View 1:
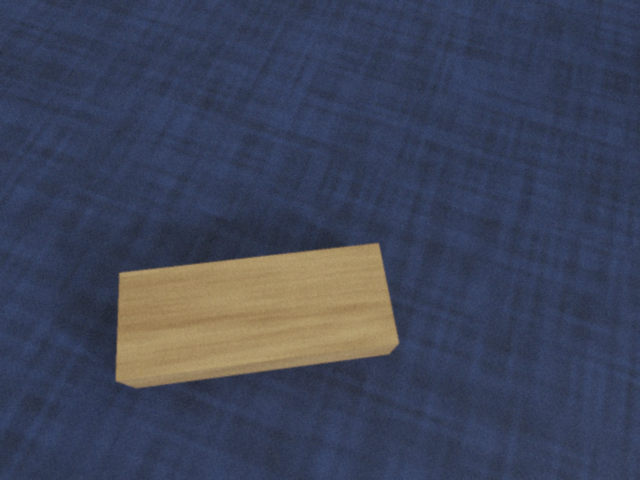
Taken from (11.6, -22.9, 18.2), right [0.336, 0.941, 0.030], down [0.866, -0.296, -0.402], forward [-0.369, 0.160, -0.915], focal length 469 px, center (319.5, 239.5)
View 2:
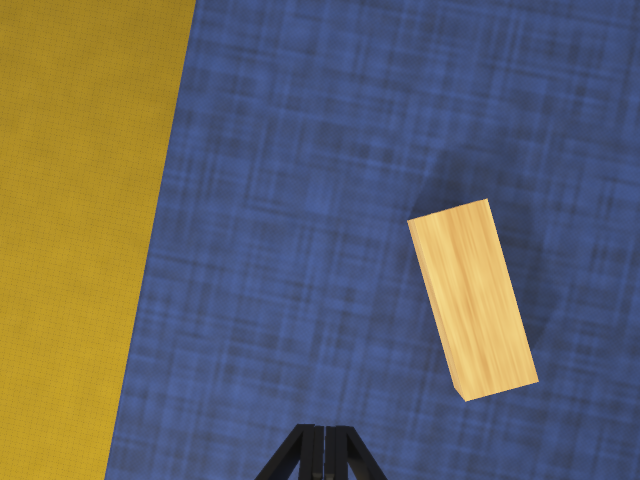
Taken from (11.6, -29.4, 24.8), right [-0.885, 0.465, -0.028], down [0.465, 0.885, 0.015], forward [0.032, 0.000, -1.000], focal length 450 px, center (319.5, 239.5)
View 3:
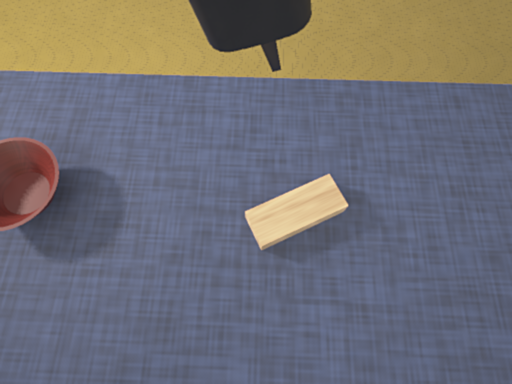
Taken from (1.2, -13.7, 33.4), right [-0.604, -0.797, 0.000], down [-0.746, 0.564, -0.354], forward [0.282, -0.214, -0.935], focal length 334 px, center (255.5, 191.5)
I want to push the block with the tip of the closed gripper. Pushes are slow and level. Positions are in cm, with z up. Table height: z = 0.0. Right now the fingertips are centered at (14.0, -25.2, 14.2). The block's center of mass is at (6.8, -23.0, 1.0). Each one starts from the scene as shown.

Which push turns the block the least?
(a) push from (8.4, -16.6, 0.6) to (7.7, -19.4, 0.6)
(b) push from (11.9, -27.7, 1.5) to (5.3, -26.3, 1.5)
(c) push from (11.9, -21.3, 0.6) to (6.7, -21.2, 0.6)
(a)

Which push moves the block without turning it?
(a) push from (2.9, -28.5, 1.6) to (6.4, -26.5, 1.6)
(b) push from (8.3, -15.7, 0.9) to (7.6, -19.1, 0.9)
(b)

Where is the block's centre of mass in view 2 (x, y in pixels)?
(470, 297)
